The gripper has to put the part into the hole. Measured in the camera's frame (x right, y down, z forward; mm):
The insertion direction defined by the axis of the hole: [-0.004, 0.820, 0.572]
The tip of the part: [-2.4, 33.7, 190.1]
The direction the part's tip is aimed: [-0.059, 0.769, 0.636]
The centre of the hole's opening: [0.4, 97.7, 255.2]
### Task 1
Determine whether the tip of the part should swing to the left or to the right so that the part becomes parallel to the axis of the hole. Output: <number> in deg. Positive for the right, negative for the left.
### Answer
3
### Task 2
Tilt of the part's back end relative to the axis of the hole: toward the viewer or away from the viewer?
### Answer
Toward
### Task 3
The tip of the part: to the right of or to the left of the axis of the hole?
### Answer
Left
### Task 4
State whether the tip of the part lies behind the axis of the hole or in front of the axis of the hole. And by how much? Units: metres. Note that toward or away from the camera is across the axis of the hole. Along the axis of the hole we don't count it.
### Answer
In front, 0.0167 m
